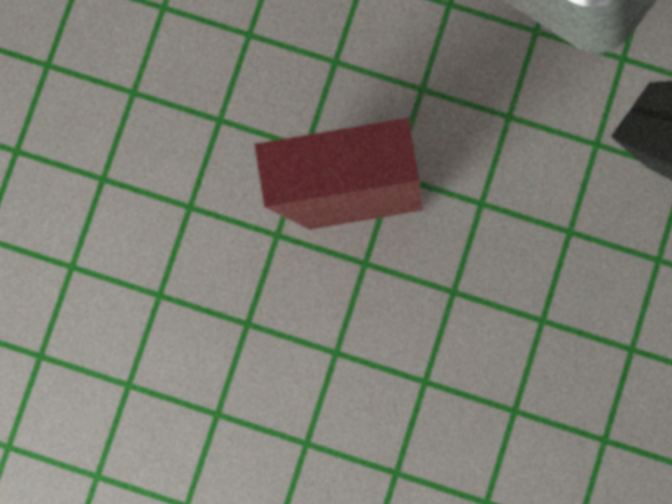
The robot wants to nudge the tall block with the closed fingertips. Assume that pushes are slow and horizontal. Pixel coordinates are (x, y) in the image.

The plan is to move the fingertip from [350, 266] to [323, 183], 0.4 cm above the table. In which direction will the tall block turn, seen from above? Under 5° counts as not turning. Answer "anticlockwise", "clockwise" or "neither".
clockwise
